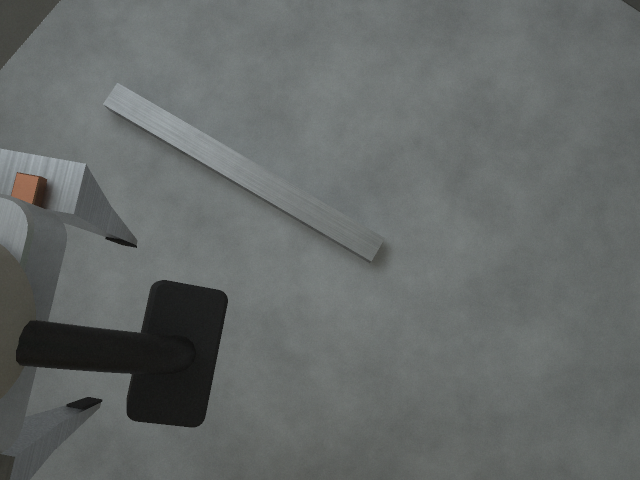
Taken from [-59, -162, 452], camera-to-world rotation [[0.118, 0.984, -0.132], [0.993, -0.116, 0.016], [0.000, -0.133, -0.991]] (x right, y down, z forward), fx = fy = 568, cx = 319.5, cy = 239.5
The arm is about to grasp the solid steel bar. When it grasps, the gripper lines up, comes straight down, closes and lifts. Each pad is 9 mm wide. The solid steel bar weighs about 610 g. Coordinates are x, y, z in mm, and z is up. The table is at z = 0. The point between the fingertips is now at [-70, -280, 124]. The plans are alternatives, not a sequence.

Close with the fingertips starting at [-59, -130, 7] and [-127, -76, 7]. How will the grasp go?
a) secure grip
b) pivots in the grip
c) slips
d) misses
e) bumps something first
d

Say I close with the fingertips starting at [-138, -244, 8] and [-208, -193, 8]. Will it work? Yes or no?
Yes

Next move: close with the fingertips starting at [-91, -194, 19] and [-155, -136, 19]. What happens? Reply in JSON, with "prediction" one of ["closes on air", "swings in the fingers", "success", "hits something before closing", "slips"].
{"prediction": "closes on air"}

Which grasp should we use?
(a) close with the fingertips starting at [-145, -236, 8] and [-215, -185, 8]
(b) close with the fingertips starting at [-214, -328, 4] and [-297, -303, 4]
(a)

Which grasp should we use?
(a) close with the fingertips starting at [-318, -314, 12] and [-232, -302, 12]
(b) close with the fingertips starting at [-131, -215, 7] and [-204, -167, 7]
(b)
